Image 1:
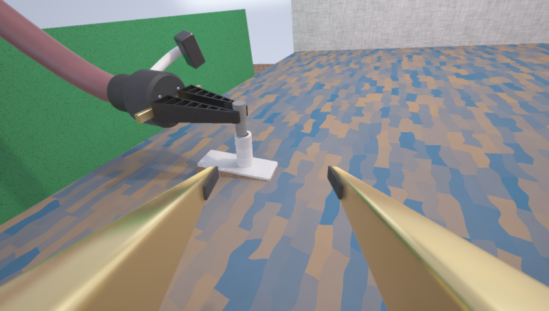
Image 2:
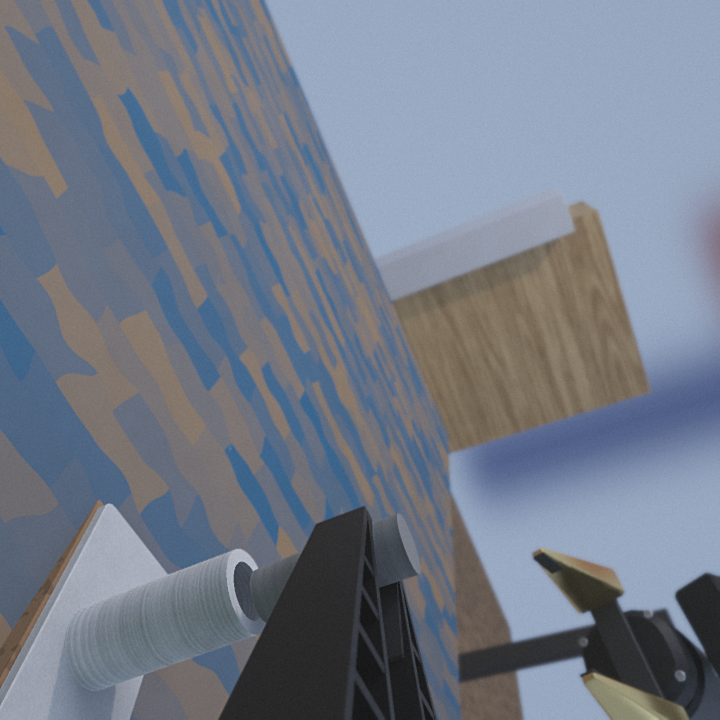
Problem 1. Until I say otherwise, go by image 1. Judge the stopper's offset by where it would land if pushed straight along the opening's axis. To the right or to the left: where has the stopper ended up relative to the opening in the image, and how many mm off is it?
To the left, 1.4 mm

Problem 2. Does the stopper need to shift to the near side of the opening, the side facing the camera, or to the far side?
far
